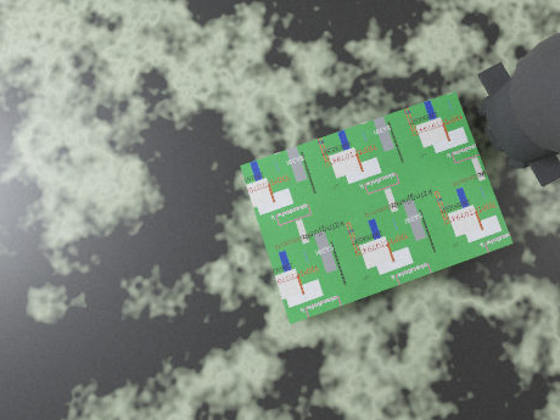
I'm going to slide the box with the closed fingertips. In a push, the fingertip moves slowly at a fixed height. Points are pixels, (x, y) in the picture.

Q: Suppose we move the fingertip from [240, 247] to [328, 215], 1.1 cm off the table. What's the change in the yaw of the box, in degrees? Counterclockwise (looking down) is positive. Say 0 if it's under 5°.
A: 0
